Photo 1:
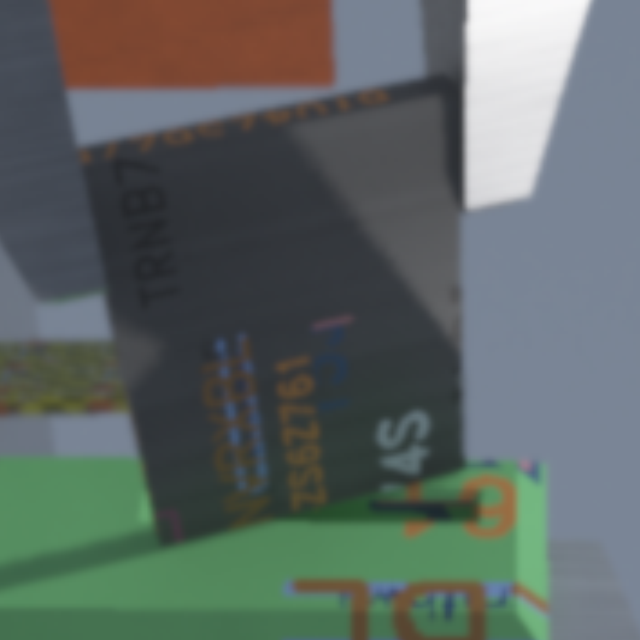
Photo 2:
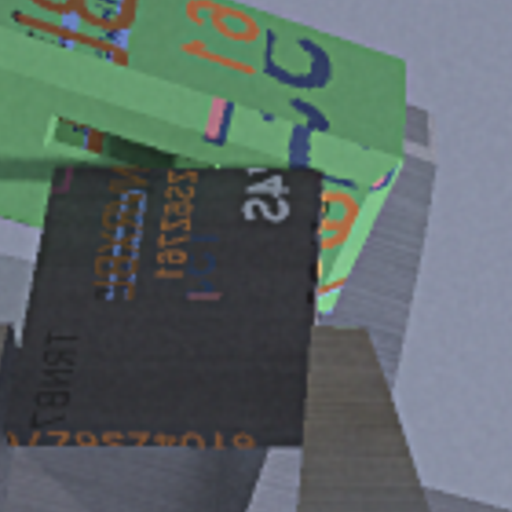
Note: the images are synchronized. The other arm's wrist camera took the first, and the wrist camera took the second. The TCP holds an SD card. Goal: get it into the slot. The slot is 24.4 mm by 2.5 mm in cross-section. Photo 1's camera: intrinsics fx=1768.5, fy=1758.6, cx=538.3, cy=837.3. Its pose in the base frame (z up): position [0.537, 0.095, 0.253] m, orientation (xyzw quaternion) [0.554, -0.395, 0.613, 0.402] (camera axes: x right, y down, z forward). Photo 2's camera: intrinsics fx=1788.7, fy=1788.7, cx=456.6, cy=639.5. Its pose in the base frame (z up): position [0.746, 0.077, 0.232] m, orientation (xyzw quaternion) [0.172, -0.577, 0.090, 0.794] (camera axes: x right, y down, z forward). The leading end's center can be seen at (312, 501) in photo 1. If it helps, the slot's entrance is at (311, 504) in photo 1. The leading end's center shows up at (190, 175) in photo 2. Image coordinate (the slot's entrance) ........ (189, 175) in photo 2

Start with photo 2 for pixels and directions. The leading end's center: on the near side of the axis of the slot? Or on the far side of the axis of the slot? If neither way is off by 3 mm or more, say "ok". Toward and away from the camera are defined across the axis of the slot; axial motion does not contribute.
ok
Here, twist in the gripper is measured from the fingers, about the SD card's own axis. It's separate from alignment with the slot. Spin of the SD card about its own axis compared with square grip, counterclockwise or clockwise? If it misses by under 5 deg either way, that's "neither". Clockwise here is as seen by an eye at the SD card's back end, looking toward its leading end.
neither
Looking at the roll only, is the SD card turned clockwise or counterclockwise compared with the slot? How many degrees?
Counterclockwise, 21 deg
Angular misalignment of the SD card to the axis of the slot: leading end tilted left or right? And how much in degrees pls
0 deg
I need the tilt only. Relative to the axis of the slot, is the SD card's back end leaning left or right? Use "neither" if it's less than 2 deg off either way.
neither
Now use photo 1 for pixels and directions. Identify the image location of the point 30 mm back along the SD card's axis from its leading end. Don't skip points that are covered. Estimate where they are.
(271, 145)
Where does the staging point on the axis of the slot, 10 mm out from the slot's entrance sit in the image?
(299, 401)
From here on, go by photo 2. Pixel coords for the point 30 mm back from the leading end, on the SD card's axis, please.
(160, 420)
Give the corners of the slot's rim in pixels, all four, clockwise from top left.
(57, 122), (322, 206), (313, 226), (51, 144)
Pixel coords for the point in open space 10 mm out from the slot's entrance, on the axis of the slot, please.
(180, 251)
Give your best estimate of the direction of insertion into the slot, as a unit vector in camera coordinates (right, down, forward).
[-0.01, -0.81, 0.59]
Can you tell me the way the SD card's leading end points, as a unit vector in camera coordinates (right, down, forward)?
[-0.01, -0.81, 0.59]
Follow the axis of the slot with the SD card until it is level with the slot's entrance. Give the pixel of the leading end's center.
(190, 174)
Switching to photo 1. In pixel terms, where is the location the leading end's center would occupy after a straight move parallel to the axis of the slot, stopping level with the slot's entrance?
(312, 502)
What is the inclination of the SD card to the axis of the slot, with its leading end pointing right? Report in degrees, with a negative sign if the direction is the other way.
0
